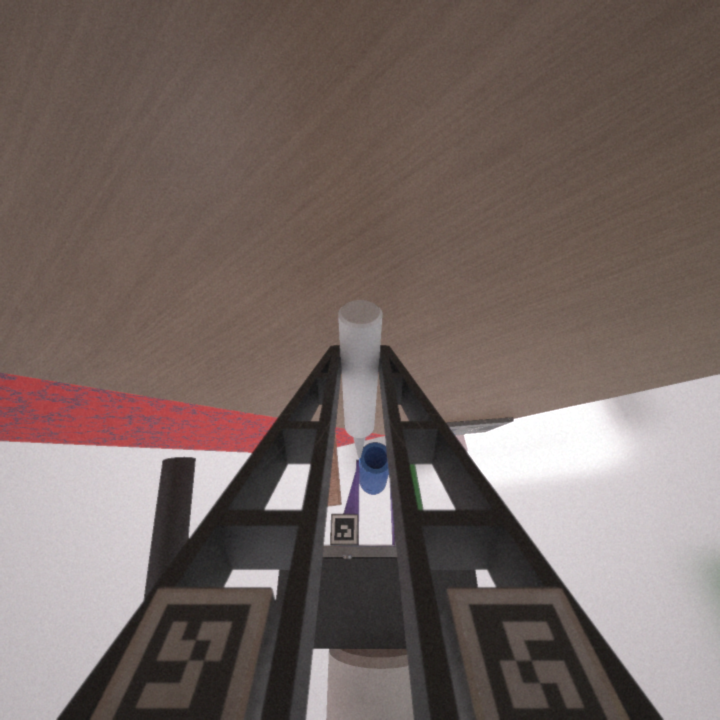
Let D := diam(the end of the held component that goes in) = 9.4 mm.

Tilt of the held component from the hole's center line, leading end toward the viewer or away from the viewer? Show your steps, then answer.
If it were straight, the held component would be seen about 20° from end-on
It's seen about 26° from end-on
Its rear end leans 26 - 20 = 6° away from the viewer, so its leading end points toward the viewer
Answer: Toward
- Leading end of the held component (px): [359, 456]
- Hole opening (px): [375, 457]
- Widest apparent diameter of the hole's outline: 23 px
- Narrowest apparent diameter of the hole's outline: 22 px
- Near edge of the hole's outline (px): [375, 469]
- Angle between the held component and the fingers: 71°
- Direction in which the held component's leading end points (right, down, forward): [-0.01, 0.69, 0.73]
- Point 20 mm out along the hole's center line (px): [377, 445]
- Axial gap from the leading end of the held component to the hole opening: 0.7 mm
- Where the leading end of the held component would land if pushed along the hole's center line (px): [359, 457]
